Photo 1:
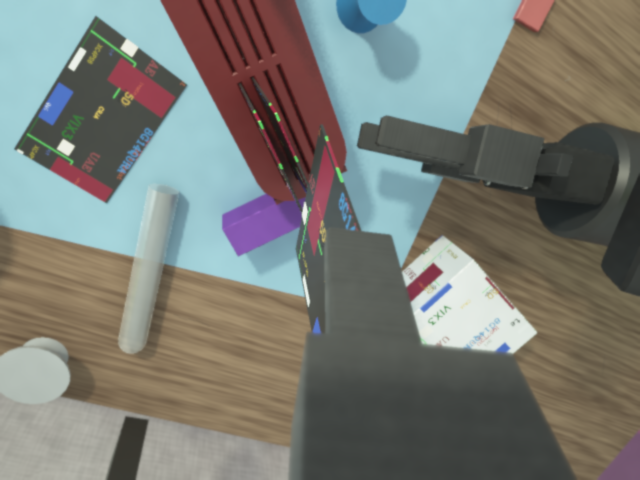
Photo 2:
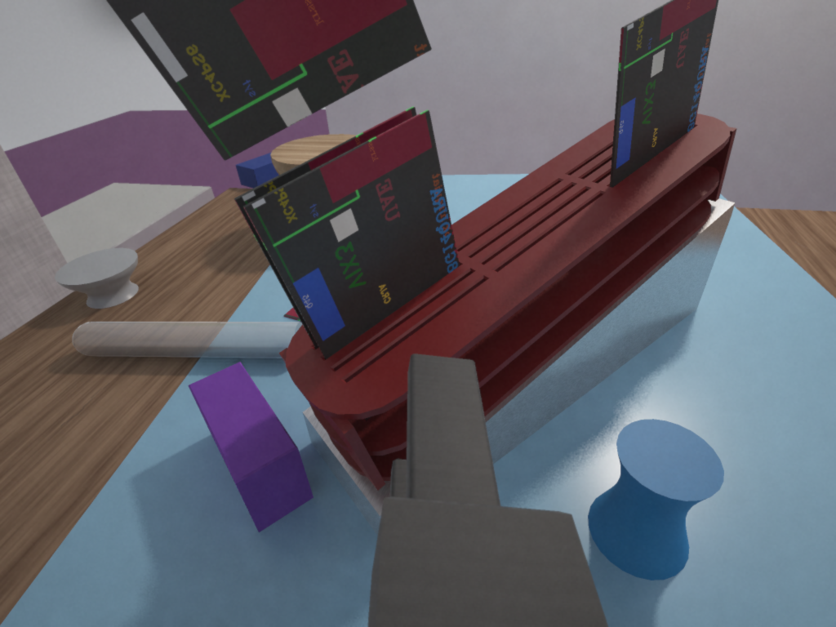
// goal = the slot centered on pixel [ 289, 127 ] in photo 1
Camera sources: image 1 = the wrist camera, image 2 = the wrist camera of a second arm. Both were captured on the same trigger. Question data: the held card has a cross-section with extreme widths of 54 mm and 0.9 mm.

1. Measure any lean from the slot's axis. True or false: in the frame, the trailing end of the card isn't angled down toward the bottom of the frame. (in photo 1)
False
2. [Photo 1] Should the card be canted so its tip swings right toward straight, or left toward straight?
Left
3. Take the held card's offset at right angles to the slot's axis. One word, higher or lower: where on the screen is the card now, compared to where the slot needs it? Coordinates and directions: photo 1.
lower
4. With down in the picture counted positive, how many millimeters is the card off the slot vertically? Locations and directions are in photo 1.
3 mm
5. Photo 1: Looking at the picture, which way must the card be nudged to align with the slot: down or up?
Up
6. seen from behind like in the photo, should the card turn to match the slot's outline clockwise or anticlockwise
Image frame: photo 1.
anticlockwise
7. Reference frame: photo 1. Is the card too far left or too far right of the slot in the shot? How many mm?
Left, 8 mm
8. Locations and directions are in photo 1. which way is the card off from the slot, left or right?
left
